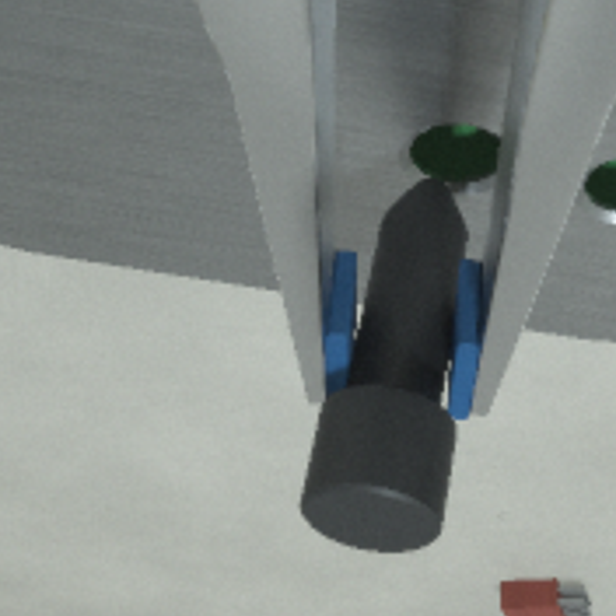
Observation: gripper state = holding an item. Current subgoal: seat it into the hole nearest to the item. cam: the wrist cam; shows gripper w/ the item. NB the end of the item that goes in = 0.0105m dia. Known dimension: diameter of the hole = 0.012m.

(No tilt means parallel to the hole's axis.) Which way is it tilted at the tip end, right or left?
right
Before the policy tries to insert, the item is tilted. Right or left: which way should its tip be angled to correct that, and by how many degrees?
Left, 5 degrees
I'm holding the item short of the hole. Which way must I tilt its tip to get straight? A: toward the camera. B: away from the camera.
A
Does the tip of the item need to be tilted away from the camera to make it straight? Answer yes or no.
no
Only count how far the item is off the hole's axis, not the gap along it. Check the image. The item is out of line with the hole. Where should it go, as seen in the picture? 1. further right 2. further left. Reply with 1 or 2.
1
